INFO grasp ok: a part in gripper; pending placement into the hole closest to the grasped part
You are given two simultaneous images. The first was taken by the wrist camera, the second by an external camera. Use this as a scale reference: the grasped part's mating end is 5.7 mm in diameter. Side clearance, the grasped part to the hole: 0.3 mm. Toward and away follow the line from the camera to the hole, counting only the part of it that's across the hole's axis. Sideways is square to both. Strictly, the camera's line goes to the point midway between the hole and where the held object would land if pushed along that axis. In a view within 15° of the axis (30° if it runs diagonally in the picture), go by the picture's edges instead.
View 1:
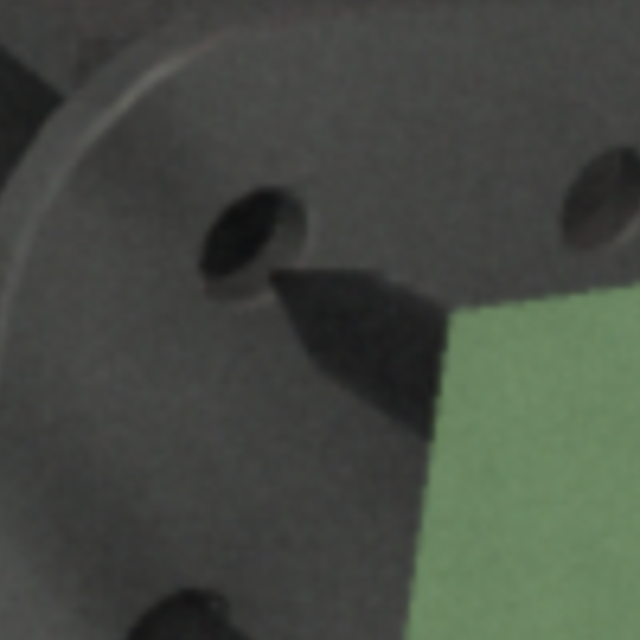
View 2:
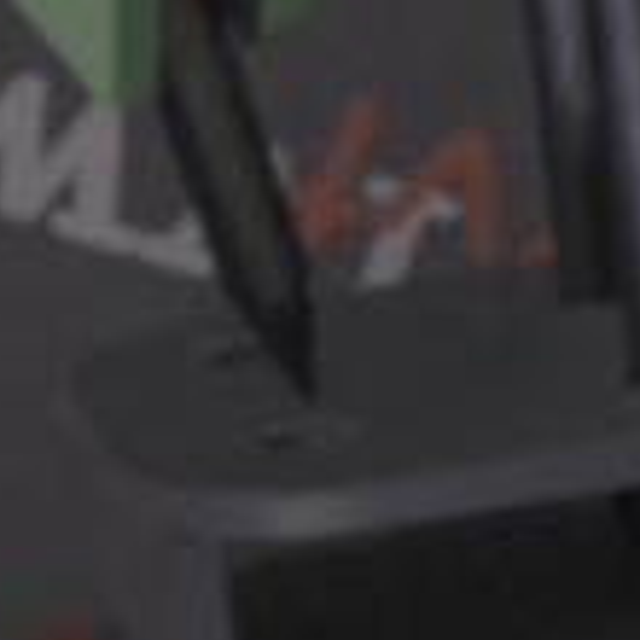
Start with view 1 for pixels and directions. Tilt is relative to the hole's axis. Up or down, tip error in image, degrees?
Down 4°
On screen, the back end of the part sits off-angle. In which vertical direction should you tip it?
Down
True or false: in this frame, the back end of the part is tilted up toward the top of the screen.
True
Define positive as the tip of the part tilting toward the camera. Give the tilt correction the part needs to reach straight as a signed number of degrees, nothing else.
14
